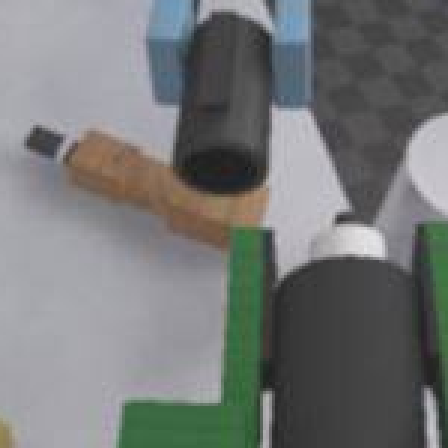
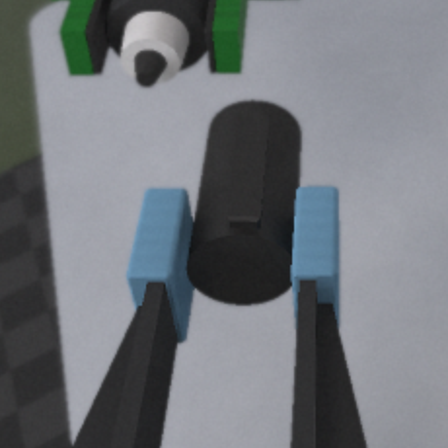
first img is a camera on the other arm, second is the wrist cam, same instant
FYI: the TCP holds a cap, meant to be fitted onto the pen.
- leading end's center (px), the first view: [219, 171]
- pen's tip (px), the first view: [346, 217]
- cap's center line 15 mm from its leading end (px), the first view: [226, 103]
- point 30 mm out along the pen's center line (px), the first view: [343, 79]
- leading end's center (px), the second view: [255, 133]
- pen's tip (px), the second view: [145, 80]
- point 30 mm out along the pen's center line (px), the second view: [112, 207]
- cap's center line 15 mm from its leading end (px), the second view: [249, 197]
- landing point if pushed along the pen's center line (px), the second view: [260, 91]
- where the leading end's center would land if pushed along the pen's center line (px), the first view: [213, 225]
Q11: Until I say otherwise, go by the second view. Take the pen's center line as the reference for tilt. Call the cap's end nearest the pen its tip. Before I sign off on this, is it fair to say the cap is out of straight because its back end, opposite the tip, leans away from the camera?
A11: No
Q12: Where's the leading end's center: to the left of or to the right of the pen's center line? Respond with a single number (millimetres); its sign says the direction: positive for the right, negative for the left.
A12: 20.8
